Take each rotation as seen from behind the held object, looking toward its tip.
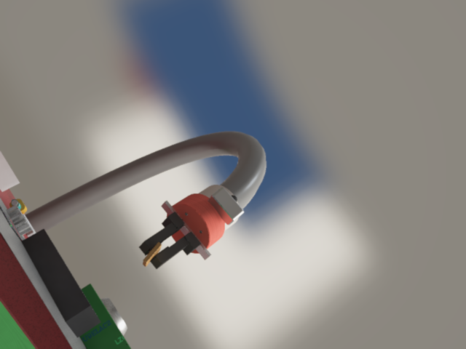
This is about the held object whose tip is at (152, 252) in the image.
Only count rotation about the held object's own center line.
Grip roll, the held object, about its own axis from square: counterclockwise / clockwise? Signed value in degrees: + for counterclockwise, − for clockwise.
-11
